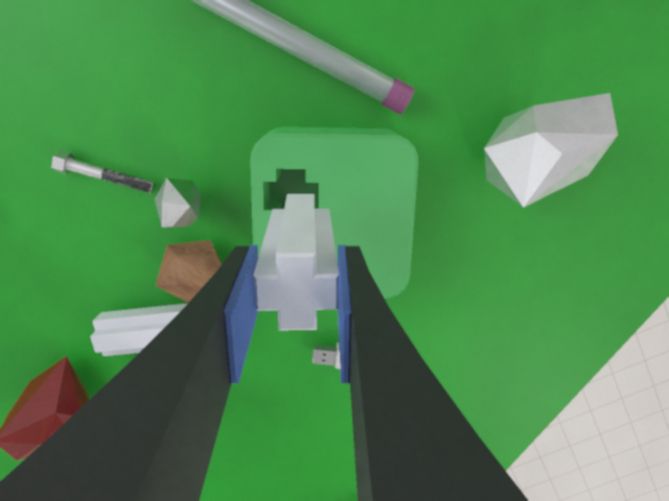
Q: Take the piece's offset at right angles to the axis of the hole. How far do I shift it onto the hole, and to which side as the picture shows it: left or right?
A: 5.4 mm to the left
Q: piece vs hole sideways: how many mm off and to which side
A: 5.4 mm, right
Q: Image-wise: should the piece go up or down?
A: Up
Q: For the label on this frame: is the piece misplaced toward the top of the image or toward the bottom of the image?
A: Bottom
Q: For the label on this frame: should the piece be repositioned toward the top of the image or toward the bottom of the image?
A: Top
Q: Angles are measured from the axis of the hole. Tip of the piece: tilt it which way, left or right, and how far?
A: 2° to the right
